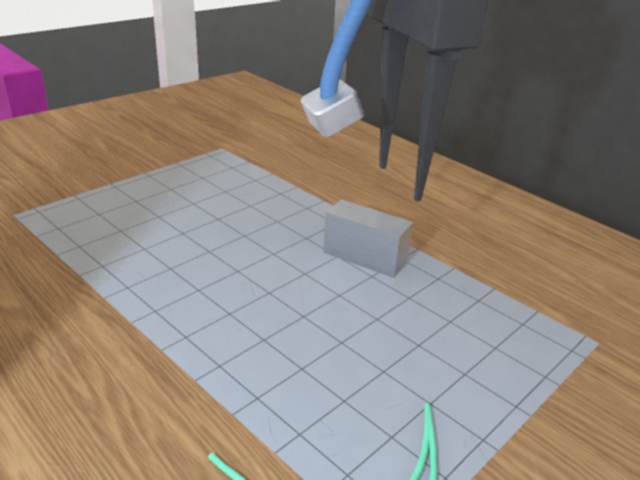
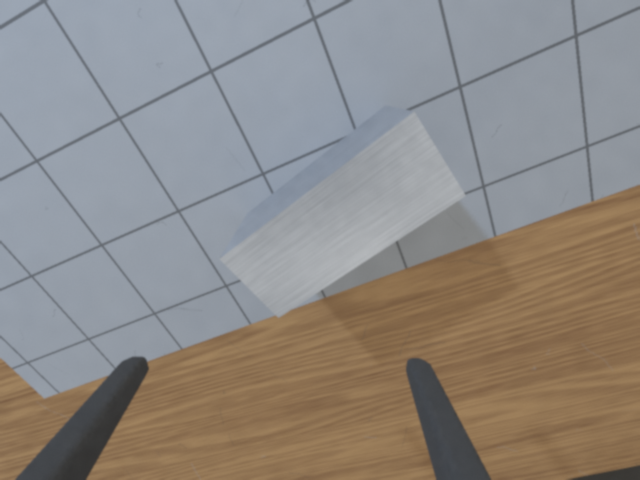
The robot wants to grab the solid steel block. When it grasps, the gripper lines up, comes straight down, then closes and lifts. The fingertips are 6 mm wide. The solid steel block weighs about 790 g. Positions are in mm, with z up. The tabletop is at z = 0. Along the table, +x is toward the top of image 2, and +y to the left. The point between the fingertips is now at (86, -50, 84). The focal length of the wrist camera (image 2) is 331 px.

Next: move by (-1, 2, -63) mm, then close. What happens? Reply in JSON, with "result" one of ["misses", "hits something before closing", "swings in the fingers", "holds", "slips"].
{"result": "slips"}

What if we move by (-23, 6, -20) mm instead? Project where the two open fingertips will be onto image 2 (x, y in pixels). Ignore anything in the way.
(175, 372) and (365, 373)

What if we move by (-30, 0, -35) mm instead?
(212, 353) and (376, 354)

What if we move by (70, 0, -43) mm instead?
(169, 41) and (396, 42)

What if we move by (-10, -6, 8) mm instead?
(165, 427) and (435, 428)

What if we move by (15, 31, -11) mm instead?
(29, 284) and (276, 285)

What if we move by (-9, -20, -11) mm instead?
(248, 358) and (468, 360)

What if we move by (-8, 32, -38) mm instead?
(113, 299) and (285, 300)

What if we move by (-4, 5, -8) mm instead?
(147, 353) and (379, 355)
